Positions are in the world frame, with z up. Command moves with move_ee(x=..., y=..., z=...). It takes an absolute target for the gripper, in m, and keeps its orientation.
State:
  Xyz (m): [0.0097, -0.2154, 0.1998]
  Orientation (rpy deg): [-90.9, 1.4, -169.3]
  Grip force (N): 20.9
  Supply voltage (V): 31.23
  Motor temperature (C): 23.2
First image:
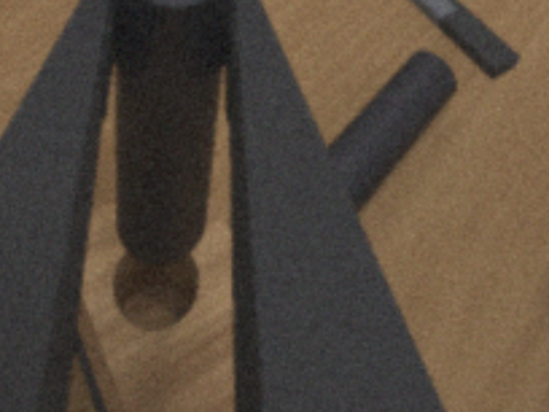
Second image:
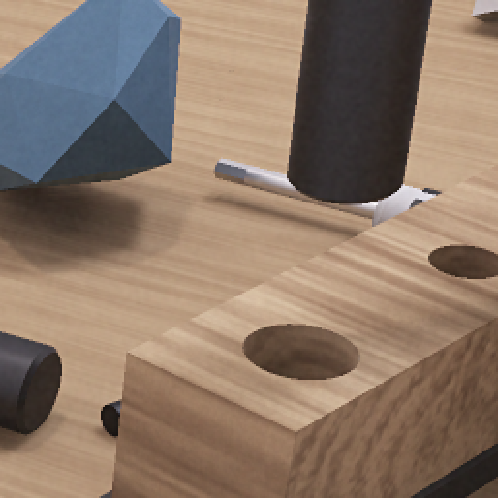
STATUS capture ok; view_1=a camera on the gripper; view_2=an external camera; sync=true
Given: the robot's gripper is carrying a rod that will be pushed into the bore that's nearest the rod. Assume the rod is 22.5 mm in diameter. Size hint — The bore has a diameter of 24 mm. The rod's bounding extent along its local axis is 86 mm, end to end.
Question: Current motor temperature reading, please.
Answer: 23.2 C
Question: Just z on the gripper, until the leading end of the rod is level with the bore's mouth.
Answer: move_ee(x=0.0097, y=-0.2154, z=0.1619)
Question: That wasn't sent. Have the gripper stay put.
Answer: move_ee(x=0.0097, y=-0.2154, z=0.1998)
